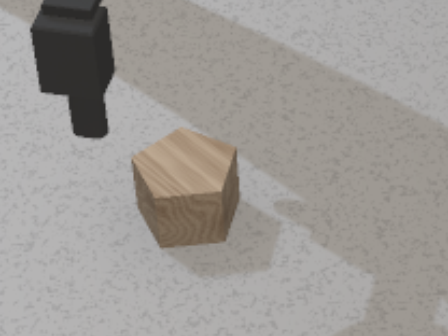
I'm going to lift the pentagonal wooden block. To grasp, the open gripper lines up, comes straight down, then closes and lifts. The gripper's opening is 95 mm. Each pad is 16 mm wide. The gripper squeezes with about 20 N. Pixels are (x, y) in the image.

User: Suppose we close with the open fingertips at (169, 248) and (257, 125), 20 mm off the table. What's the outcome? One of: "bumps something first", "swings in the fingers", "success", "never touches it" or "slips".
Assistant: success
